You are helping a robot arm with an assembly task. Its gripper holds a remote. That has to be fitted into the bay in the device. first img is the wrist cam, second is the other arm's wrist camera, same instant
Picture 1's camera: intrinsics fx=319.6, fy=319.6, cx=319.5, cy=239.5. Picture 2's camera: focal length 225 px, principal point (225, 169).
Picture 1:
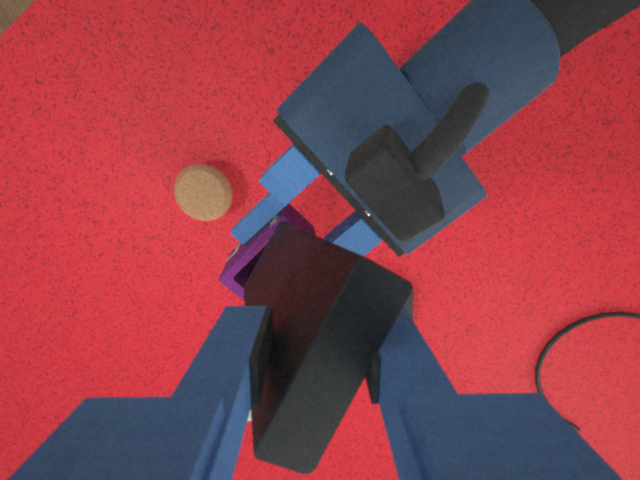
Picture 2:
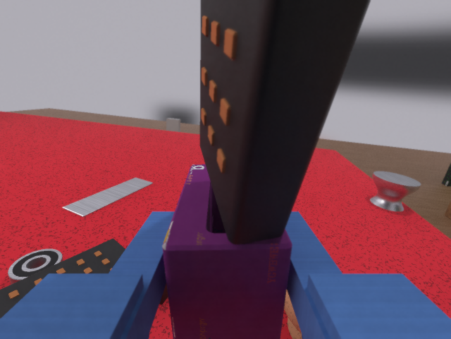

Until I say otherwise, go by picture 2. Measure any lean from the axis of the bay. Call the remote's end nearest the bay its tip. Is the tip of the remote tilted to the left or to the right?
The tip is tilted to the left.

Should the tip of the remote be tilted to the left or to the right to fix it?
The tip should be tilted to the right.

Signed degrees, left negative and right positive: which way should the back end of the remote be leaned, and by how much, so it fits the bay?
-5°

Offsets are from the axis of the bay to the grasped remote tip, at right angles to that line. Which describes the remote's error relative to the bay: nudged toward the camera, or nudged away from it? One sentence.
It's nudged toward the camera.

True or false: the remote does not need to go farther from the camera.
False

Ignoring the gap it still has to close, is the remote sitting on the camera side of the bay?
Yes

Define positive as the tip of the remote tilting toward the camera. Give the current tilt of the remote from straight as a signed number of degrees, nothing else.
-17

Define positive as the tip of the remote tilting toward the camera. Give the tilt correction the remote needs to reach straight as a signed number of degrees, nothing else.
17

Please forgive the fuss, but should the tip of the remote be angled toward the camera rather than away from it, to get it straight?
Yes

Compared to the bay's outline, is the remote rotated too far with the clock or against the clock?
against

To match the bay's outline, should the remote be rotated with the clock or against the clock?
with

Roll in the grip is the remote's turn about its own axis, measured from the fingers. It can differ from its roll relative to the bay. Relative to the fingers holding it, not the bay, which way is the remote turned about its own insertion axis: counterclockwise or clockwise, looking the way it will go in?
Clockwise

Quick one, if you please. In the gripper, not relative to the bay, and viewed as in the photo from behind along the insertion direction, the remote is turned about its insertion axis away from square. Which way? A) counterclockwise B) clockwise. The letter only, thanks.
B
